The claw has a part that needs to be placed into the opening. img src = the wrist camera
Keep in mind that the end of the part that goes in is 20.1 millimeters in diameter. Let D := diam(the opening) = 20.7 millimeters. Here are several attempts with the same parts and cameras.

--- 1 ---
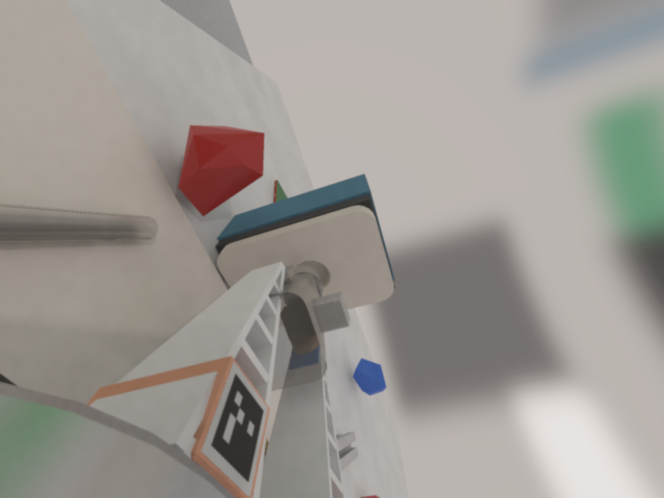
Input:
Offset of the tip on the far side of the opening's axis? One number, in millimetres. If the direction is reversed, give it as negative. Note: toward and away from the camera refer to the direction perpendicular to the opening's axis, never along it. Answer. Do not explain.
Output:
+2

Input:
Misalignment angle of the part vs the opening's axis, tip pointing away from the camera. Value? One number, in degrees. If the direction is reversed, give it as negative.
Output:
+16

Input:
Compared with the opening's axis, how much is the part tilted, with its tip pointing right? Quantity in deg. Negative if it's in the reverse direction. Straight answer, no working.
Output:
+7

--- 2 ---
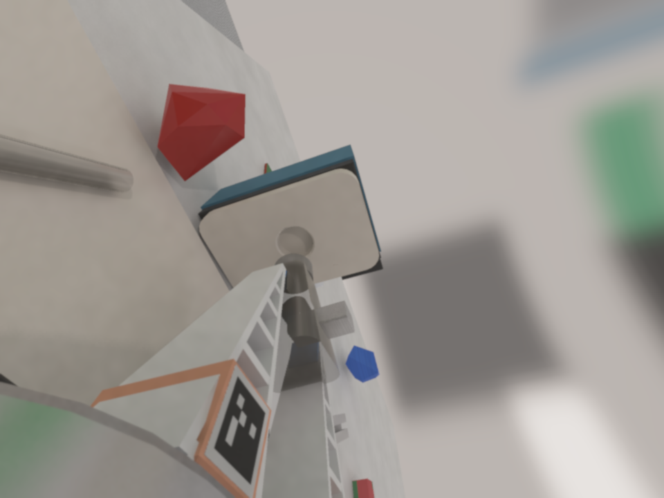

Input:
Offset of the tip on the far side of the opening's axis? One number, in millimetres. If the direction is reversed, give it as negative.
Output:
+5

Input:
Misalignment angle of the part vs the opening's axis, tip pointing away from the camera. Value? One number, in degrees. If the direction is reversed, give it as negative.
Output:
-8

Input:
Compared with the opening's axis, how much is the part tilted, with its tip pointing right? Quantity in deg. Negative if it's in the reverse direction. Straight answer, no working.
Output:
-8

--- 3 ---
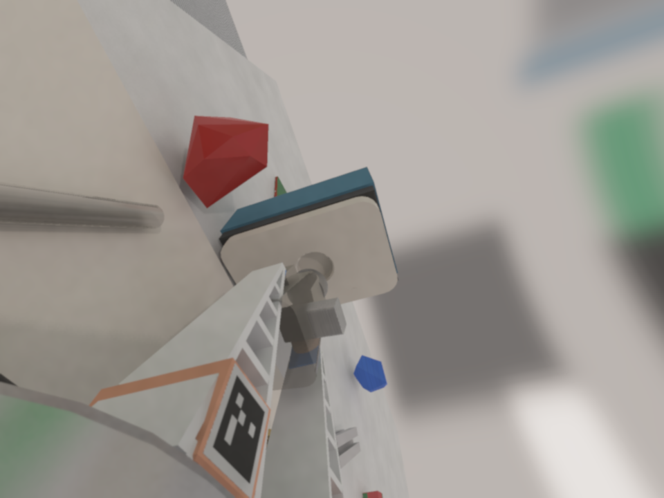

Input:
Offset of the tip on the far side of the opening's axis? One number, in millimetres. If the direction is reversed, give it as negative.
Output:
+3

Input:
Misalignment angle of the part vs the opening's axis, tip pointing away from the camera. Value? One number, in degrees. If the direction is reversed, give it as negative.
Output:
+10

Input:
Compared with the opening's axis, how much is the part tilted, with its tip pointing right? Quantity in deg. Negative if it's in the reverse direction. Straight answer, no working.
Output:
+13

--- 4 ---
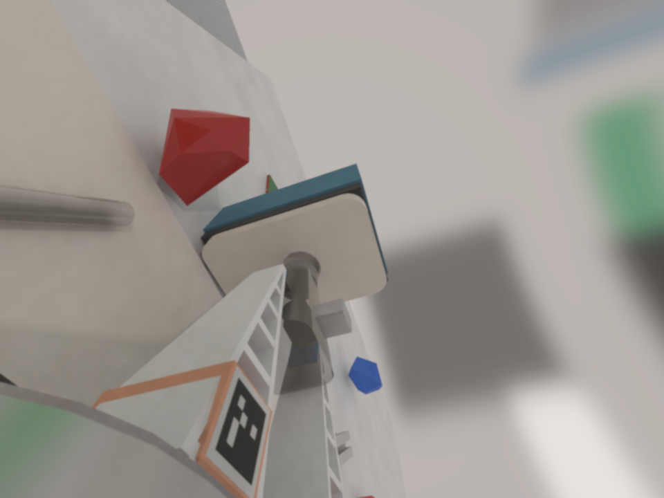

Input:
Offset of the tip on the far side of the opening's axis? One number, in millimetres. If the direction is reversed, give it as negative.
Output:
0

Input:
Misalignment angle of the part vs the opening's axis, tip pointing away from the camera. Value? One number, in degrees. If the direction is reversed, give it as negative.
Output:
0

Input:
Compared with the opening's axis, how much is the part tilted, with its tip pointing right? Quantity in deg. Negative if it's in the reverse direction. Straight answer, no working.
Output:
0

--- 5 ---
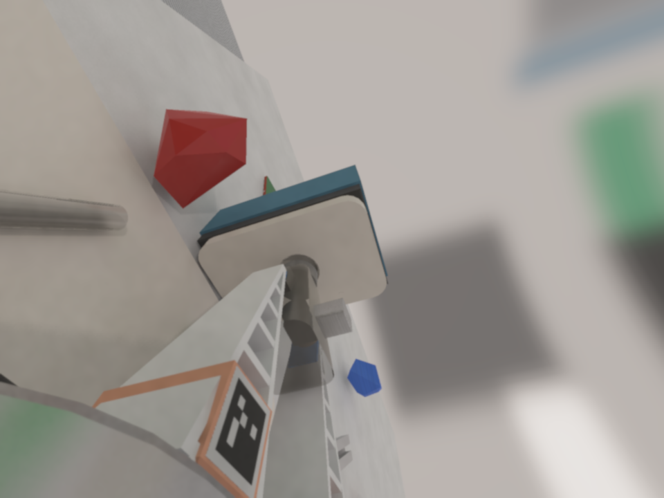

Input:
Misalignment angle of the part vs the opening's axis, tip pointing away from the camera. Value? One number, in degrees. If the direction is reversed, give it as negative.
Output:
0

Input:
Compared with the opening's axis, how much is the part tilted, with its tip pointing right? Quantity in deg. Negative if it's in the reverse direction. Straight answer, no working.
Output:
0
